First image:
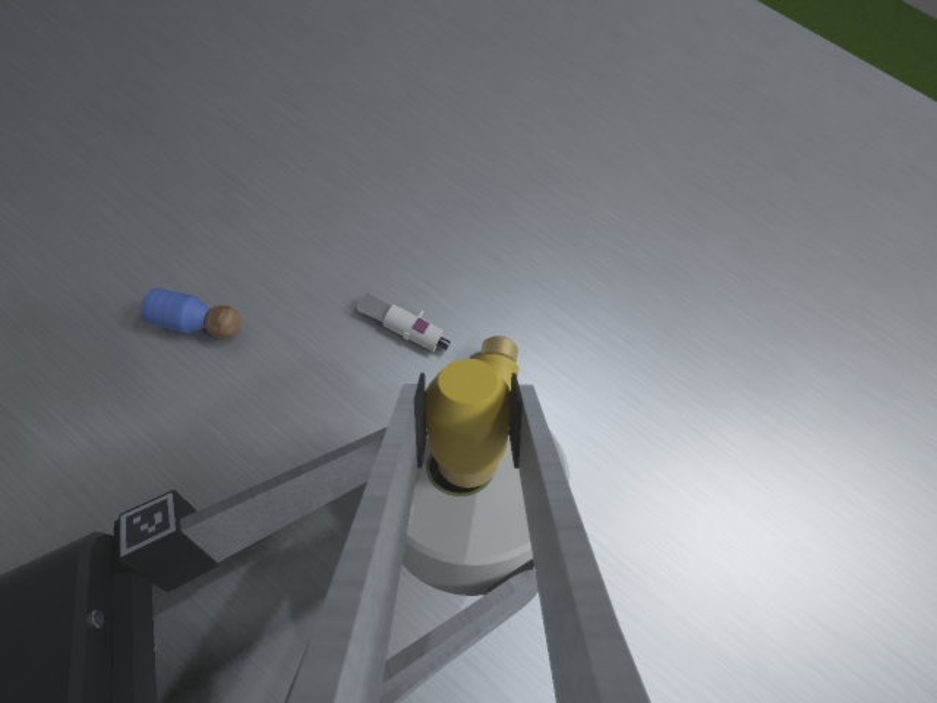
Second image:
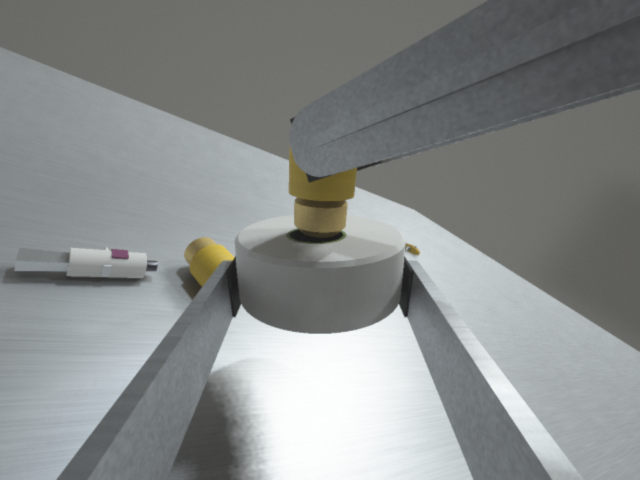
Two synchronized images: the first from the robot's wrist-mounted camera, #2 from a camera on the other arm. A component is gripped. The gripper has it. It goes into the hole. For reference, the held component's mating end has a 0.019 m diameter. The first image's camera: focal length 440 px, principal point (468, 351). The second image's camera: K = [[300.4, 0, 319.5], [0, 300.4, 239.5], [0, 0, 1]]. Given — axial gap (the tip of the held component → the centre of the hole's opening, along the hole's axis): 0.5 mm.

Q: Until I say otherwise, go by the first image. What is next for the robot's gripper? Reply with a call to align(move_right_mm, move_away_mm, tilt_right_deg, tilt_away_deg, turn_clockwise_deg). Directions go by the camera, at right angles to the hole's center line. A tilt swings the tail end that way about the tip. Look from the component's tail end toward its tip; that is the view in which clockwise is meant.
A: align(-2.4, -0.1, 0, 4, 0)
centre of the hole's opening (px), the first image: (460, 465)
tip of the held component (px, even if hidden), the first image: (468, 464)
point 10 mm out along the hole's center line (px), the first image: (460, 446)
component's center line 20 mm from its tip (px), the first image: (468, 427)
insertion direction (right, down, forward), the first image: [0.00, 0.75, 0.66]
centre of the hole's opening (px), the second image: (316, 234)
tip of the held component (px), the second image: (319, 231)
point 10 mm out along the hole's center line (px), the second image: (316, 207)
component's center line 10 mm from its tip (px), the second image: (320, 204)
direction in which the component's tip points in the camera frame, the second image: [-0.05, 0.94, 0.35]
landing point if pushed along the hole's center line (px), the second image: (319, 232)
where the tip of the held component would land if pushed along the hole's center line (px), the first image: (468, 465)
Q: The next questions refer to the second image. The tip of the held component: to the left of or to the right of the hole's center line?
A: right
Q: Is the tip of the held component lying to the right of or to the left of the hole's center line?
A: right
